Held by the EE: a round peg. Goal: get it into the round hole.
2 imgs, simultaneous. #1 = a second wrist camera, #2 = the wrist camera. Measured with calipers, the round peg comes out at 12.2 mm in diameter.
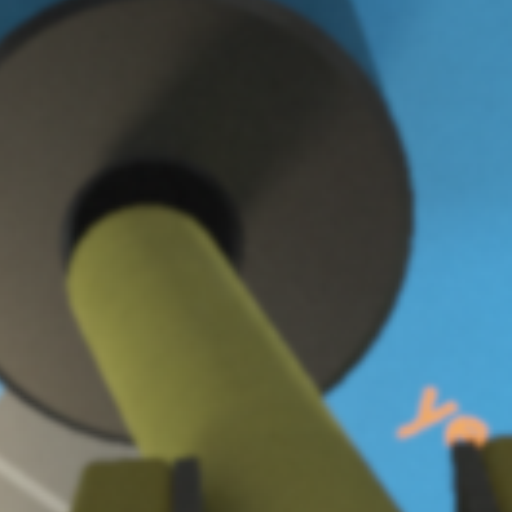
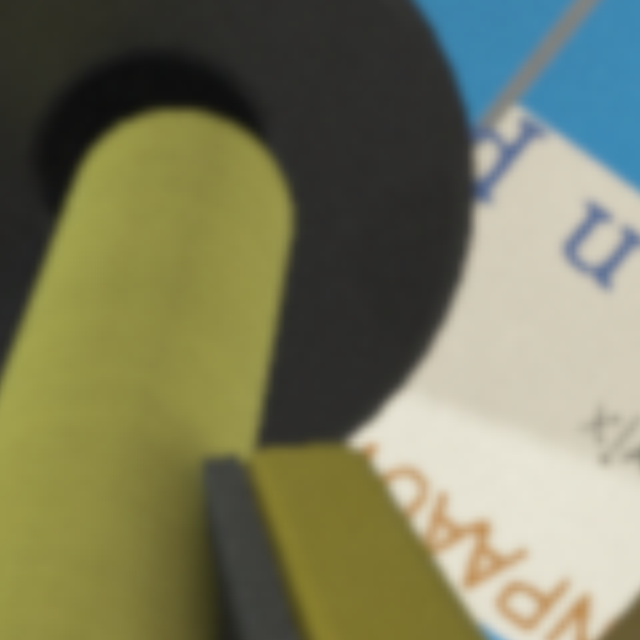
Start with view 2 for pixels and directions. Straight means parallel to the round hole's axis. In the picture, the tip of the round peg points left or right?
right
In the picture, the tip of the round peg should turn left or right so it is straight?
left
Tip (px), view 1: [144, 281]
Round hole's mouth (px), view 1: [152, 243]
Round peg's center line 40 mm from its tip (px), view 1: [252, 465]
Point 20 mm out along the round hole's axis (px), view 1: [151, 320]
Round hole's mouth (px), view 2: [155, 171]
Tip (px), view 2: [181, 215]
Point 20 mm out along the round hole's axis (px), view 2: [190, 276]
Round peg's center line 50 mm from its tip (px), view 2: [88, 556]
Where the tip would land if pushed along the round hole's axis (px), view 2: [164, 167]
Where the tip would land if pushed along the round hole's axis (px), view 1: [145, 246]
